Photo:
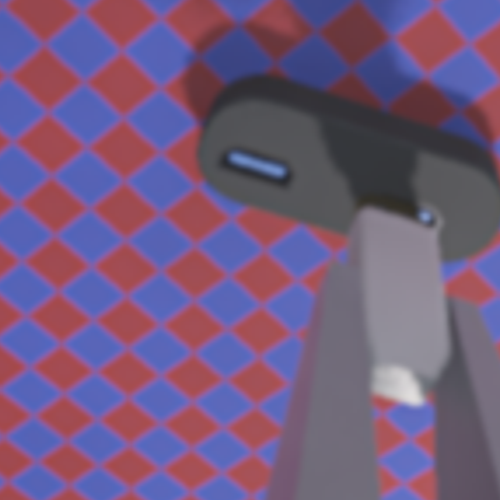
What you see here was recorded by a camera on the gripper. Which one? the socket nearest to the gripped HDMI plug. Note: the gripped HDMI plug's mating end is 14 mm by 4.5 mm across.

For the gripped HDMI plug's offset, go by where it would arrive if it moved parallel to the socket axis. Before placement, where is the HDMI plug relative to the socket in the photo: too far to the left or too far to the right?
It's too far to the left.
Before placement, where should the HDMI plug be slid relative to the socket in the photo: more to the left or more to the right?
It should be slid more to the right.
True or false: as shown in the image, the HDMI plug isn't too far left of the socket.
False
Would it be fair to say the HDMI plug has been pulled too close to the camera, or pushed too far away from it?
pulled
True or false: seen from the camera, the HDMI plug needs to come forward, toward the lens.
False
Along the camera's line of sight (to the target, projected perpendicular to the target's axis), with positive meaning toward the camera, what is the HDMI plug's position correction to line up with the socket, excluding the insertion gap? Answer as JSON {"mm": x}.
{"mm": -1.6}
